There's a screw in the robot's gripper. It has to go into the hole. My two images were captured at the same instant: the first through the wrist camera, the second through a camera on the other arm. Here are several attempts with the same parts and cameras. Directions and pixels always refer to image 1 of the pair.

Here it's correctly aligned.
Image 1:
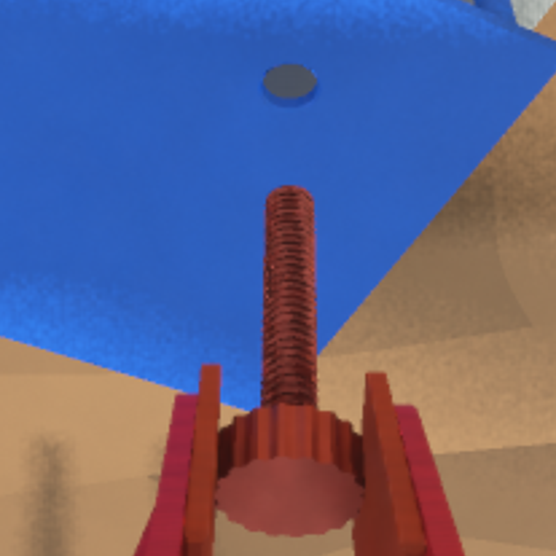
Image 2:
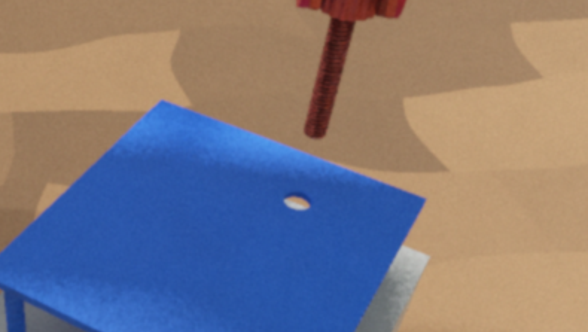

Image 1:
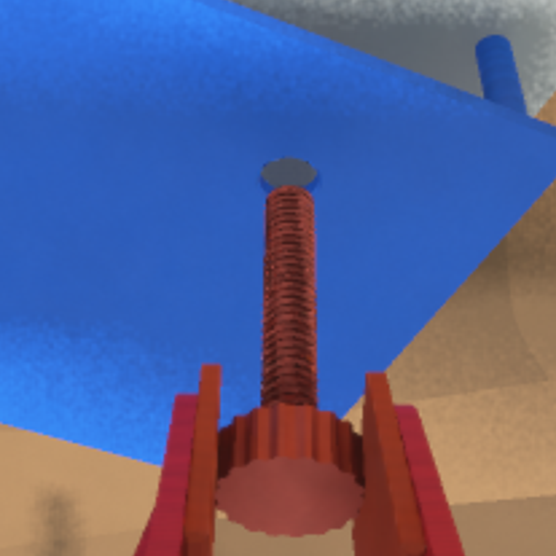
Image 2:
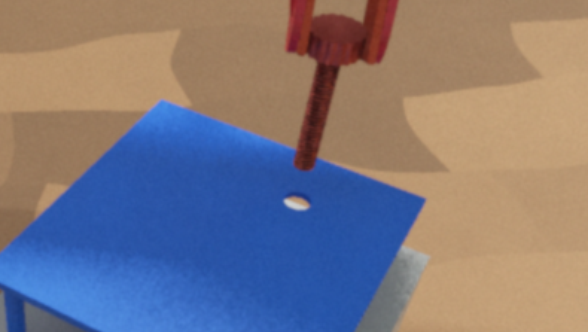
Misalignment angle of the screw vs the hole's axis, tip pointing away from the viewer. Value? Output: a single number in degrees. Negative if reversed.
0.0

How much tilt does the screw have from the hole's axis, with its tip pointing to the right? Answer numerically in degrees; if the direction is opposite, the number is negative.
0.0

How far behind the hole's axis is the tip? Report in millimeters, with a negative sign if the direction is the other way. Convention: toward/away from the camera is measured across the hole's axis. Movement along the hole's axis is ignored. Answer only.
-4.5

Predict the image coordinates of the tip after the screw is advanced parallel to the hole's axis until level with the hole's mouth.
(289, 156)

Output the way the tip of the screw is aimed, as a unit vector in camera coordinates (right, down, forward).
[0.05, -0.69, 0.72]
